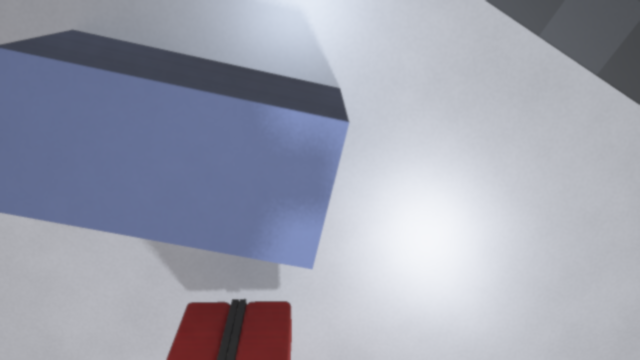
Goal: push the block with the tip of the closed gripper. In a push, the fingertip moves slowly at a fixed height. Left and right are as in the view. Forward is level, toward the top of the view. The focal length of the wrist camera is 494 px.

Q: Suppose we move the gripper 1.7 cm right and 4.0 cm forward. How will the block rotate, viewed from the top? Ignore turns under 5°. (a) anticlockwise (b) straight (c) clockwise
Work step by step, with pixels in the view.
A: The push goes from (240, 317) to (304, 179).
In the view, it goes mostly up.
The center of mass is at (186, 143). Projected to the push's height, it's at (190, 137).
The push's line passes right of the center of mass.
Pushing up, right of the center of mass, turns it counterclockwise.
Answer: a

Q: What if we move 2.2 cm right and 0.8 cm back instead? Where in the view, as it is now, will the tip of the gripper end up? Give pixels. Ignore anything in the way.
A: (321, 339)

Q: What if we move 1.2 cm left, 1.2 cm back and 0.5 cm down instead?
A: (203, 340)
